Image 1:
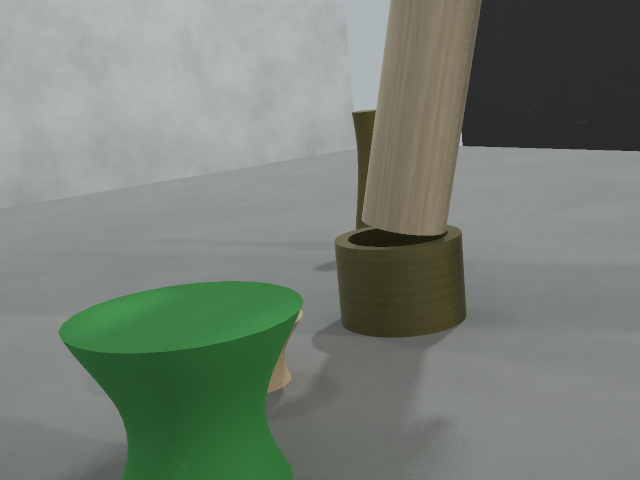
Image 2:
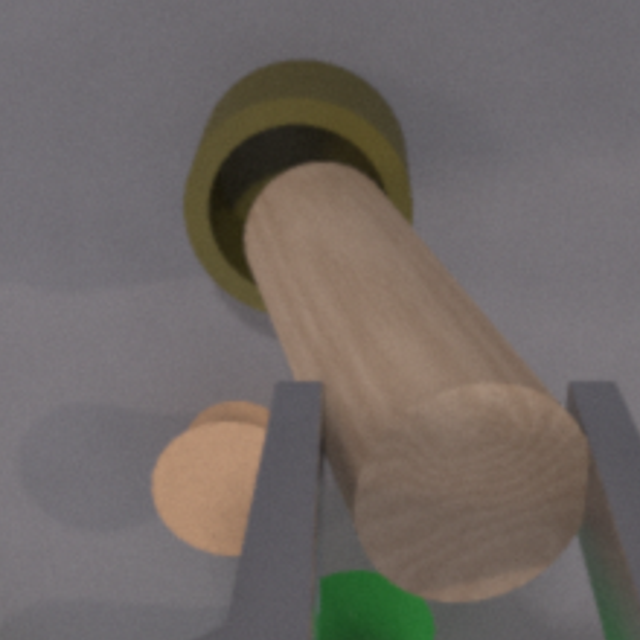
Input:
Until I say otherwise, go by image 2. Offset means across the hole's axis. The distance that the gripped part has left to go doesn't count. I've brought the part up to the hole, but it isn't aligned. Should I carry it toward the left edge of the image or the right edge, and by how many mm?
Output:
The left edge, 4.4 mm
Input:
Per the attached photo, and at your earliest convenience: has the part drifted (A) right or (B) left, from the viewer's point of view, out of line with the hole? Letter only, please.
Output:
A
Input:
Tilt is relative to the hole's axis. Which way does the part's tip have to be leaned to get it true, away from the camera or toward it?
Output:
Toward
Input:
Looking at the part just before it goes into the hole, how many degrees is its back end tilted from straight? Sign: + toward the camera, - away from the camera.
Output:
+5°
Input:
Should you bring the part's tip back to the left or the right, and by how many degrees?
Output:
The right, 11°
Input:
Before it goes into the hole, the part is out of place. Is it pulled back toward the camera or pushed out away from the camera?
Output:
Pushed out
